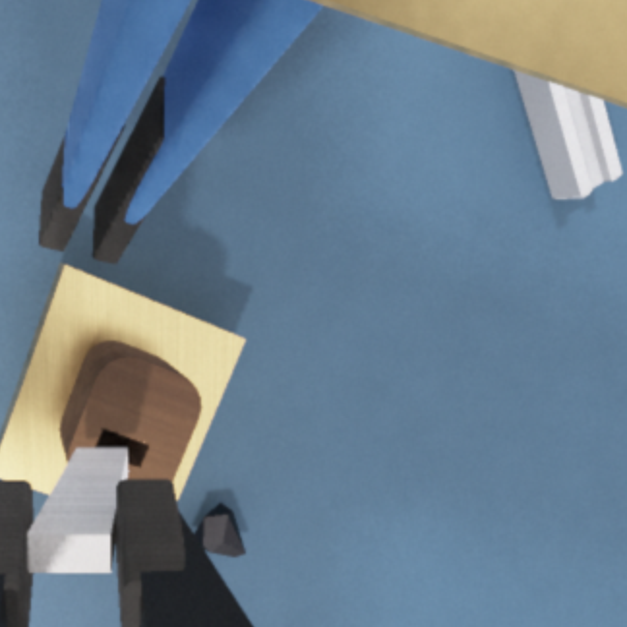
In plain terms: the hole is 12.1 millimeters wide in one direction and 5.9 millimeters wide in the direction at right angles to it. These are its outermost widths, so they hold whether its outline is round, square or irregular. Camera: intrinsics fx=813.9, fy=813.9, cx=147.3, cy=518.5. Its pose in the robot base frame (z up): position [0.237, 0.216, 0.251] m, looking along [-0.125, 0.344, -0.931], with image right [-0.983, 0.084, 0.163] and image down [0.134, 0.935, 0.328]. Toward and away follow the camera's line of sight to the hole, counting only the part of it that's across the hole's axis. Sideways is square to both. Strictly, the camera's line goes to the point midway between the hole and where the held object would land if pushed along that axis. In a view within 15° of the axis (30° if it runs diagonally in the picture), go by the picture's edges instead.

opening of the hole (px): (121, 448)
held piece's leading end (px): (102, 459)
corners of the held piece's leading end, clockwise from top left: (76, 448), (128, 448), (128, 471), (77, 471)
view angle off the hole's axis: 16°
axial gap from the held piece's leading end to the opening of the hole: 0.010 m
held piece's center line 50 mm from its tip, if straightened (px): (135, 536)
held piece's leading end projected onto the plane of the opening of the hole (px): (97, 449)

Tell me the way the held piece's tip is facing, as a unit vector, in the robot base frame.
[-0.16, 0.10, -0.98]

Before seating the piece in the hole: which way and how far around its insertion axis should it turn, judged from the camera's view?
clockwise 22°

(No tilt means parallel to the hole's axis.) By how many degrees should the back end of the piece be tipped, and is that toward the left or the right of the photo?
7°, toward the right.

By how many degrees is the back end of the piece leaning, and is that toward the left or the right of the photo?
7°, toward the left.

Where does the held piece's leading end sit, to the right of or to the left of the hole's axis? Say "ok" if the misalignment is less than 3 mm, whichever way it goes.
left

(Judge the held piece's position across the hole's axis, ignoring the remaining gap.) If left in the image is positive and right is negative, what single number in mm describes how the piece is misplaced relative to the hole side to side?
+5 mm

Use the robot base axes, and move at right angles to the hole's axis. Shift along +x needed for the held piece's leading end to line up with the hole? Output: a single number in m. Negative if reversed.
-0.006

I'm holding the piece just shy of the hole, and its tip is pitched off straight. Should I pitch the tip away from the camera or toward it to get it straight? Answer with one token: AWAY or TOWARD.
TOWARD

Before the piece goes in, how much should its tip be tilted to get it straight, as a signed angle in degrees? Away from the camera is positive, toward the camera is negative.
-9°

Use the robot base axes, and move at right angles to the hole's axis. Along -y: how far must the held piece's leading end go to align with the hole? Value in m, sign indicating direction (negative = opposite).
-0.001

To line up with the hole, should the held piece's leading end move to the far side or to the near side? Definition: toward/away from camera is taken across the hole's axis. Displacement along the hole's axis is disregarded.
far side

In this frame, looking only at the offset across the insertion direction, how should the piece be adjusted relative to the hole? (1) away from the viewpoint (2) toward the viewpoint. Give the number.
1

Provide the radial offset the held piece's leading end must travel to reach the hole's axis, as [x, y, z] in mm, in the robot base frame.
[-5.7, 0.5, 0.0]
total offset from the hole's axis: 0.006 m
